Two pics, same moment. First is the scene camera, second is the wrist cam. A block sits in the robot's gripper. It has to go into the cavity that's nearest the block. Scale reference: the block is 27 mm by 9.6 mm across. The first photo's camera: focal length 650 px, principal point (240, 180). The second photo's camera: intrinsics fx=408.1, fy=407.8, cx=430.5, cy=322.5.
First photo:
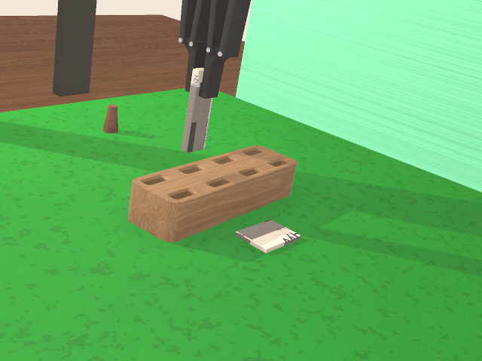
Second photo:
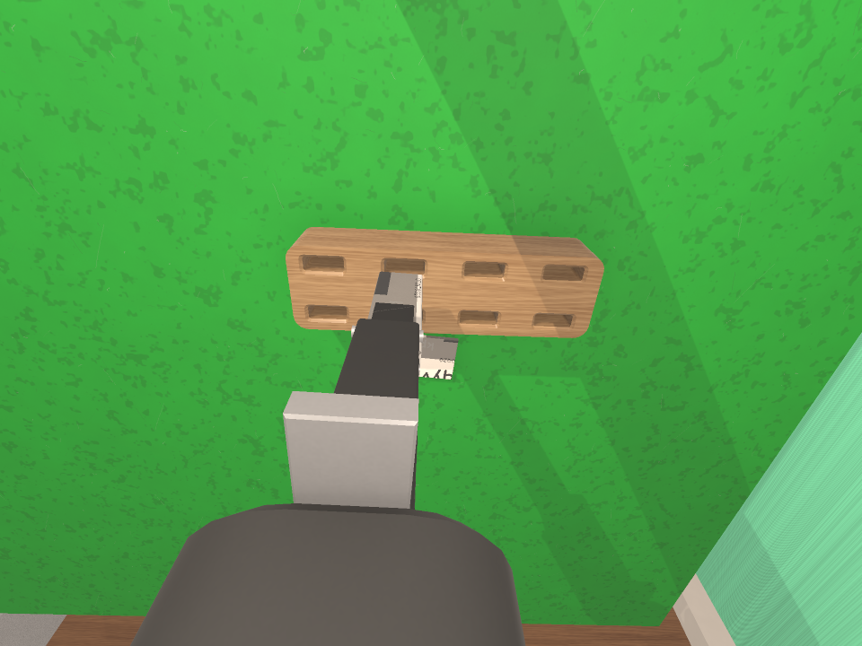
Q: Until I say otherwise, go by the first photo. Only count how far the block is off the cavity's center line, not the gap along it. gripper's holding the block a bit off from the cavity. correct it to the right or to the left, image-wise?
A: to the right
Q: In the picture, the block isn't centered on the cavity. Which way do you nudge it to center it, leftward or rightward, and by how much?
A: Rightward, 1.9 mm
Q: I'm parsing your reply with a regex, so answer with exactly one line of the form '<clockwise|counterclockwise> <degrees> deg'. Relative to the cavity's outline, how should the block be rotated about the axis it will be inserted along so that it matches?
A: counterclockwise 2 deg
